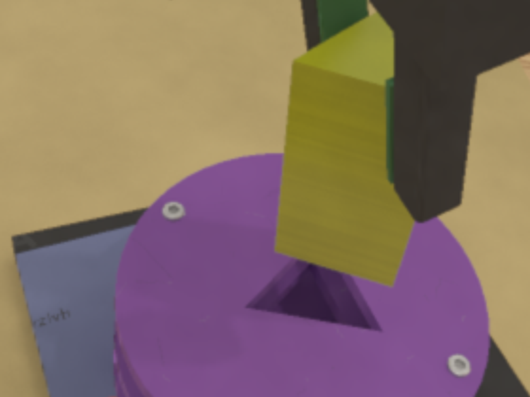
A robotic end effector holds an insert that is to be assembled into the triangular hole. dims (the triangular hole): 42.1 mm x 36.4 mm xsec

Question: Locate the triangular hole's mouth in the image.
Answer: (317, 286)

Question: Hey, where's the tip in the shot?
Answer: (342, 240)

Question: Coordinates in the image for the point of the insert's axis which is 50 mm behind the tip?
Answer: (367, 124)

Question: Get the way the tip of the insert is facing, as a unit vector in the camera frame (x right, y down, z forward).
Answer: [-0.11, 0.64, 0.76]

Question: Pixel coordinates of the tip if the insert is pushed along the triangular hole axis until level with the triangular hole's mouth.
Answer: (324, 291)

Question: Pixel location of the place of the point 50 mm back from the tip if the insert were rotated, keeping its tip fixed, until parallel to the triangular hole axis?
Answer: (387, 112)

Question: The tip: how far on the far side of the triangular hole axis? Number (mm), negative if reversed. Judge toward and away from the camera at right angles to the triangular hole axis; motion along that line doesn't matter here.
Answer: -0.8

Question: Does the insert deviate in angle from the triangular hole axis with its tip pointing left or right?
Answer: Right

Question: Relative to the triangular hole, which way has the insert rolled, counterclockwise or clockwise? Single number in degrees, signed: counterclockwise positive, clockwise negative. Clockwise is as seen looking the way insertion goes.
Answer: -11

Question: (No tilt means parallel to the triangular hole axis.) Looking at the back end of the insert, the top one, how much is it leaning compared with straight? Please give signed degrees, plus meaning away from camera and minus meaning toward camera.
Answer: -7°

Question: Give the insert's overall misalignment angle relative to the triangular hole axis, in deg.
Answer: 8 degrees
